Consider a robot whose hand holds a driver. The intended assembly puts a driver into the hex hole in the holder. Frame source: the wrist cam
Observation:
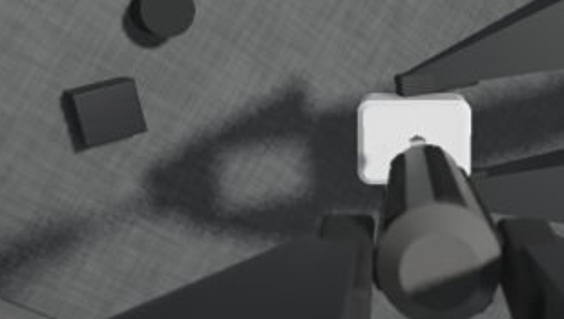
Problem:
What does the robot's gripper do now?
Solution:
Tilt the driver's rear end 4° down in the image, pivoting on its leading end. Roll it 20° counterclockwise, as seen from its rear end. Shift the driver 3.3 mm down in the image. Then push it straight in.
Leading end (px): x=418, y=149
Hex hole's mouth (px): x=417, y=144
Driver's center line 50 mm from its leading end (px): x=423, y=173
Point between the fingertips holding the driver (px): x=434, y=243
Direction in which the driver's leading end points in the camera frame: [0.05, -0.08, 1.00]
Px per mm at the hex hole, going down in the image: 3.0
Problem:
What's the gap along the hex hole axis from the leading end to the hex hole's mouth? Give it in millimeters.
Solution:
Unclear when looking along the axis: about 12 to 39 mm. A side view would settle it.
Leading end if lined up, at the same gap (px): x=419, y=160
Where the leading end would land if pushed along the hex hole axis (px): x=416, y=134
